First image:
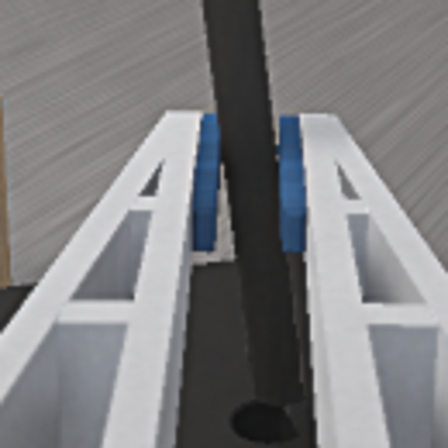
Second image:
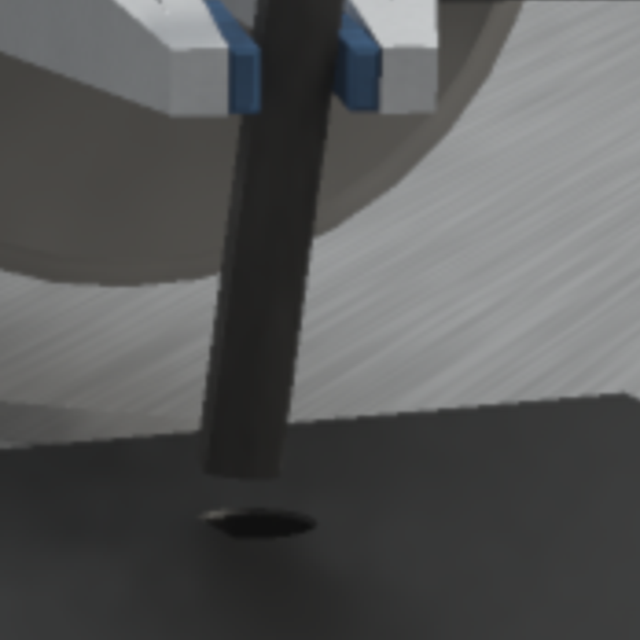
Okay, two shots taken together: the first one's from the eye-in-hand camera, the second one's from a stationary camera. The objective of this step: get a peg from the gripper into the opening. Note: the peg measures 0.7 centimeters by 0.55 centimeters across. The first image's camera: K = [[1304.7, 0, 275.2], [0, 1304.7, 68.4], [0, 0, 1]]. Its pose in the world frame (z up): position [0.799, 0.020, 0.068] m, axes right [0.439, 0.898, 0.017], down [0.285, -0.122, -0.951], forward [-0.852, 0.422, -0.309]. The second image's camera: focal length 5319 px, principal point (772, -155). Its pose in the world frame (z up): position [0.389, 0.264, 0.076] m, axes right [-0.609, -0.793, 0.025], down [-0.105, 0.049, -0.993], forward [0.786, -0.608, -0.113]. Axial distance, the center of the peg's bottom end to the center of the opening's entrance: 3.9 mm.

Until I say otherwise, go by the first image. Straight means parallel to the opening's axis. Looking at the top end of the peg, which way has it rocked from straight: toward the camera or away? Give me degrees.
Toward the camera, 3°
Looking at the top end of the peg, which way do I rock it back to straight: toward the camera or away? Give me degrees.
Away from the camera, 3°
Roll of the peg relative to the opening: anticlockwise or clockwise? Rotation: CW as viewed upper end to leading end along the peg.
clockwise
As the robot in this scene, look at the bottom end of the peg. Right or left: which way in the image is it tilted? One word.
right
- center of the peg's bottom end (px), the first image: (285, 386)
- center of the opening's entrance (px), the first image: (268, 420)
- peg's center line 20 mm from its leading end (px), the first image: (264, 221)
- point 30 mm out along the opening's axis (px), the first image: (273, 164)
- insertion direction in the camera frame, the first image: [-0.02, 0.95, 0.31]
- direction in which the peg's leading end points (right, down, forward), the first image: [0.11, 0.93, 0.35]
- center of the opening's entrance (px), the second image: (253, 523)
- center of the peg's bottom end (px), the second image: (229, 468)
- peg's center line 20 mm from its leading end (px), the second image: (268, 177)
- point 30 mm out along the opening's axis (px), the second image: (259, 86)
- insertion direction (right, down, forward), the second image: [-0.03, 0.99, 0.11]
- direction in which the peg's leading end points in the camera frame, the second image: [-0.14, 0.99, 0.05]
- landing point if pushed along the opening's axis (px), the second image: (228, 525)
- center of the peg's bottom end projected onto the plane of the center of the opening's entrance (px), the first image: (284, 418)
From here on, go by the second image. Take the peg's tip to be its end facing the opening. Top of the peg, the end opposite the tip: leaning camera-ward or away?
Away
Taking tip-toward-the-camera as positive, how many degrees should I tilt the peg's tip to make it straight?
-3 degrees
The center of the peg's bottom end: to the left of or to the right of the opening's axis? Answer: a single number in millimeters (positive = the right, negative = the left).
-1.7
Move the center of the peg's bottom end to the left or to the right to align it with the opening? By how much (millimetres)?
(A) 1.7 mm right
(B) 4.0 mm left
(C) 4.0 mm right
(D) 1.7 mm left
A
